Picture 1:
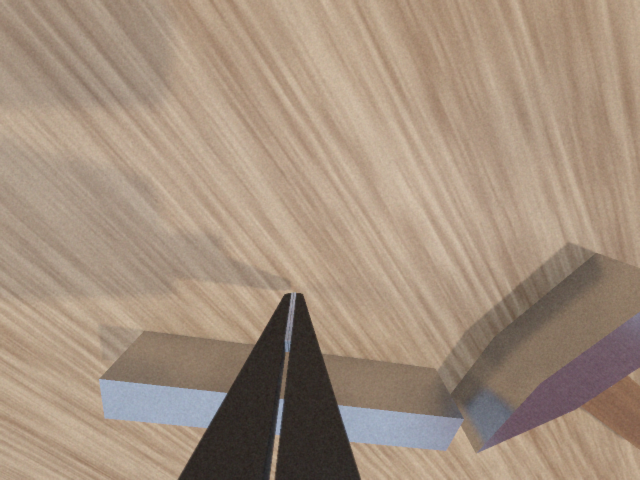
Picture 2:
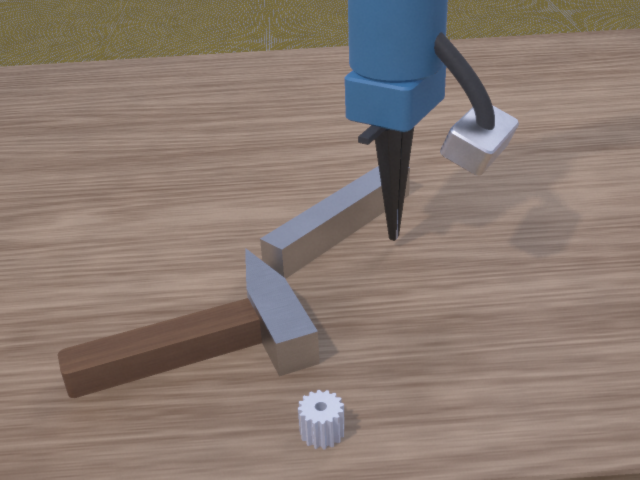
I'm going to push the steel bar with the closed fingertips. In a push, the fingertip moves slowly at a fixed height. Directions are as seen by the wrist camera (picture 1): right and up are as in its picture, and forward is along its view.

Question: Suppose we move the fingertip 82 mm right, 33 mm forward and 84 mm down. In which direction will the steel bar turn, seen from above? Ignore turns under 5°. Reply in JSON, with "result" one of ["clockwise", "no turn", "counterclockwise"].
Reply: {"result": "clockwise"}

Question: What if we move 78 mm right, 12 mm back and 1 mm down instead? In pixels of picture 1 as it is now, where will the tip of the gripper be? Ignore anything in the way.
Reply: [461, 305]
